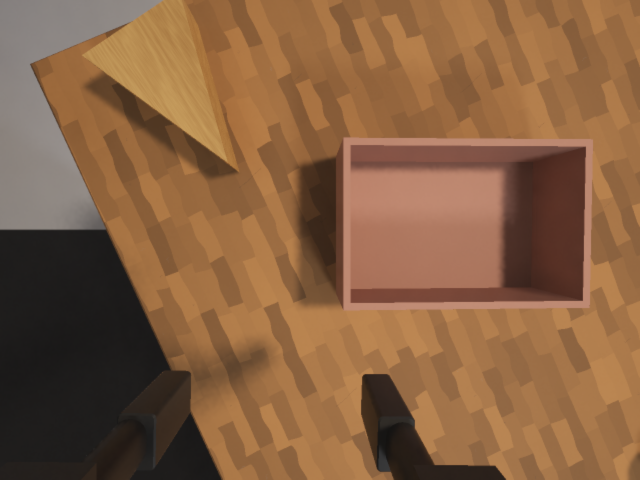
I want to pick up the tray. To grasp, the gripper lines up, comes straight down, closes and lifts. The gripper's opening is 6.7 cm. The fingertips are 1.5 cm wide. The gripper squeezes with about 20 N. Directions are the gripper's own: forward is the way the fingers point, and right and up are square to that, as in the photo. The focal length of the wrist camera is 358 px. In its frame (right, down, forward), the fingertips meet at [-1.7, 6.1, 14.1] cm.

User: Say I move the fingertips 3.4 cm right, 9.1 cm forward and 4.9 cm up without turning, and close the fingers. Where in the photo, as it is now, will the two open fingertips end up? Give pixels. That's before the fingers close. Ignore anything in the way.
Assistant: [291, 254] and [394, 257]

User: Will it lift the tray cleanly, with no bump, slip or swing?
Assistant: Yes
